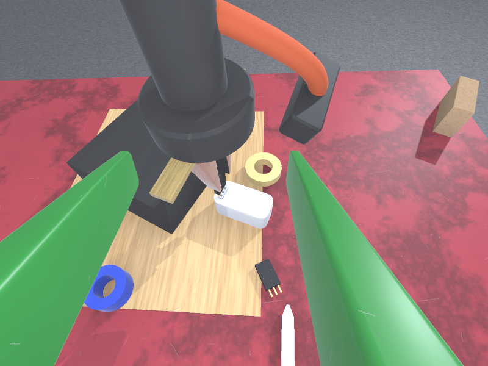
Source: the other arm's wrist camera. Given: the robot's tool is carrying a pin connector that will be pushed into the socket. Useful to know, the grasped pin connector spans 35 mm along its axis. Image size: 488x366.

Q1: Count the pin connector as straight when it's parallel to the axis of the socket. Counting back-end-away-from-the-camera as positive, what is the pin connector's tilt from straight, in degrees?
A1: 5 degrees
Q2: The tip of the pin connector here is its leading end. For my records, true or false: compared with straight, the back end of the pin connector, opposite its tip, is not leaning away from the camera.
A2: False
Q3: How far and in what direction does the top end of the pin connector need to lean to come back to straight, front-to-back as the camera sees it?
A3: 5° toward the camera
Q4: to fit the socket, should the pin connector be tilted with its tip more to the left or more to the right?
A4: right
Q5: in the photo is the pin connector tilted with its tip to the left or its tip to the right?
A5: left
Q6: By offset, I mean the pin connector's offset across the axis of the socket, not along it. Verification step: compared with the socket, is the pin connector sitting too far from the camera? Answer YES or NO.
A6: NO
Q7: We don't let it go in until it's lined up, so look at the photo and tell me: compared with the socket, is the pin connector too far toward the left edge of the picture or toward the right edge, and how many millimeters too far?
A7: Toward the left edge, 2.7 mm
